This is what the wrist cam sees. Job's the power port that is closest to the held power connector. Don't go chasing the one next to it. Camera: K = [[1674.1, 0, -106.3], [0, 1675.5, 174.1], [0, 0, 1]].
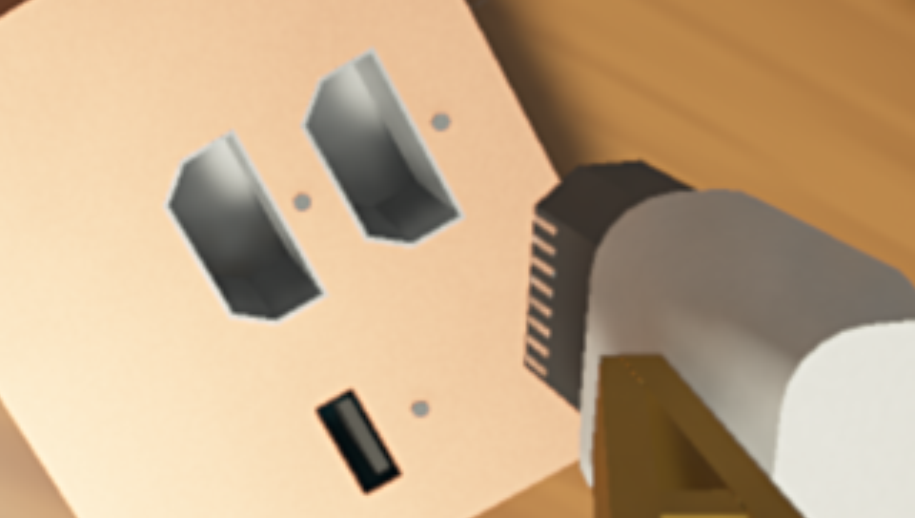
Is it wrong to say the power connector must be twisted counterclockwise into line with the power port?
No
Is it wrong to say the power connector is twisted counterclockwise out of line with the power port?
Yes
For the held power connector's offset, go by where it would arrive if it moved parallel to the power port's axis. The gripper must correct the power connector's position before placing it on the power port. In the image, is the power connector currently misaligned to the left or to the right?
To the right
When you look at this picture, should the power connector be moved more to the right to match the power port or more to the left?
left
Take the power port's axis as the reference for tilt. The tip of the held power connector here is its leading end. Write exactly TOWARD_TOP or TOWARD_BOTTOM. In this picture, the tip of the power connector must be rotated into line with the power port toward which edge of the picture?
TOWARD_BOTTOM
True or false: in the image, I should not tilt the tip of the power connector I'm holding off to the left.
True
